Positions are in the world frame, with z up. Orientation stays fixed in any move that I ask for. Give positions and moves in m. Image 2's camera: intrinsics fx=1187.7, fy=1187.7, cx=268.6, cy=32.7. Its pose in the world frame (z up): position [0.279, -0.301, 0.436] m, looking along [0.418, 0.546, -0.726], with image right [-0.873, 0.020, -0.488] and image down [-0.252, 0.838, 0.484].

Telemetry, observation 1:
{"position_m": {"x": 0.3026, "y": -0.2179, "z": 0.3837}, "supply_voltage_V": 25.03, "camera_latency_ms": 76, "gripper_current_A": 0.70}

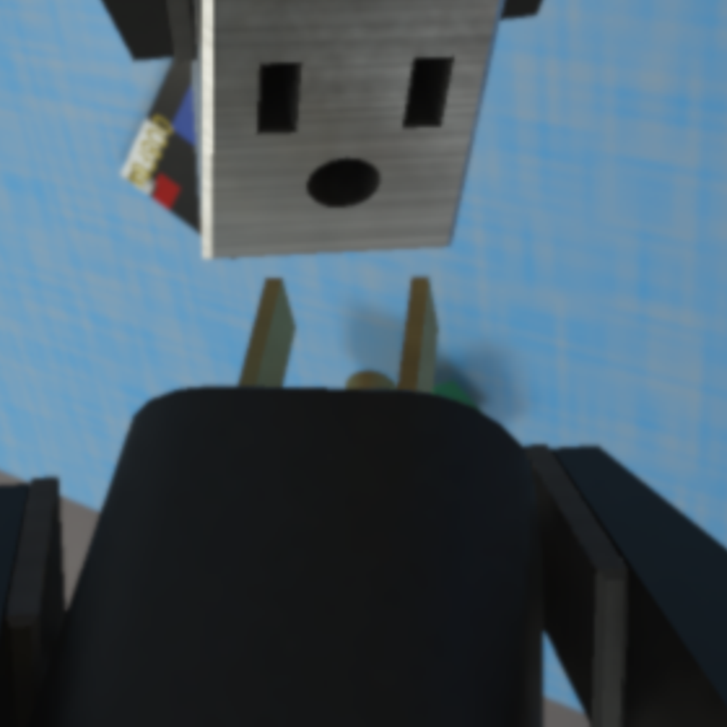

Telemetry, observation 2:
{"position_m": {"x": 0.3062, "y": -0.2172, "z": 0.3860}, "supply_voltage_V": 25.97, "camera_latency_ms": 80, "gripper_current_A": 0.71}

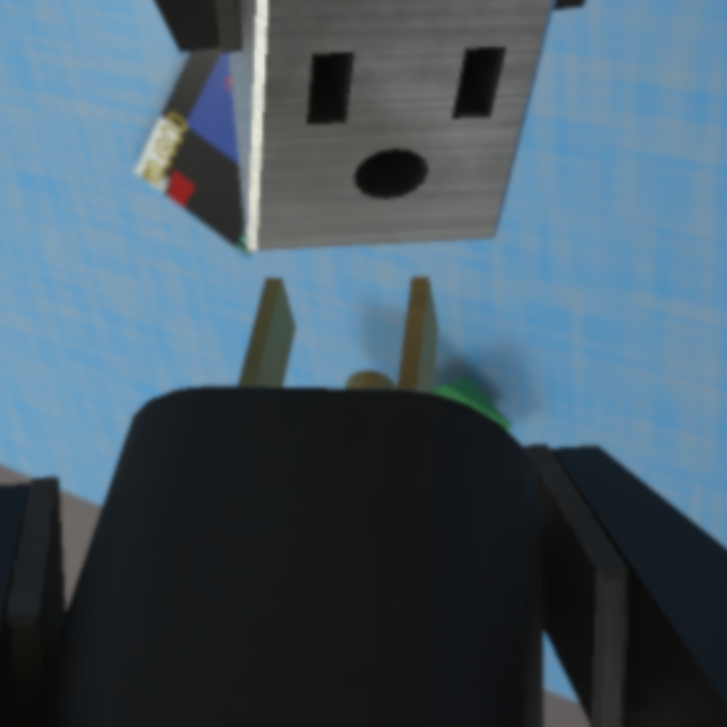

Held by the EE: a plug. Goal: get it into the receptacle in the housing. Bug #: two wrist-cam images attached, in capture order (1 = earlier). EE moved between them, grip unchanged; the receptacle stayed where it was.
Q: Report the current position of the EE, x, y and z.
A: {"x": 0.3062, "y": -0.2172, "z": 0.3860}
